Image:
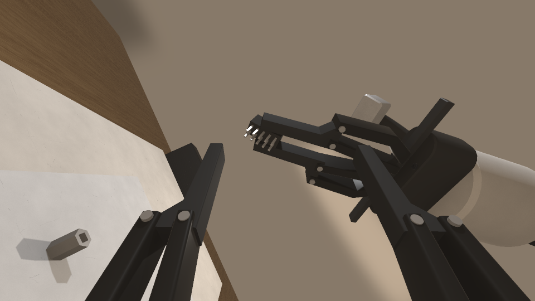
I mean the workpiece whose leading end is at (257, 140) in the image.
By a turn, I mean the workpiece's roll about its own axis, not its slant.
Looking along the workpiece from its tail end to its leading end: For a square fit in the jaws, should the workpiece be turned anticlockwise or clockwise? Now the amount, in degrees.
4.5 degrees clockwise
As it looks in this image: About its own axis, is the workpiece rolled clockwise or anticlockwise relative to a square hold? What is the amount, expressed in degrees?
4.5 degrees clockwise
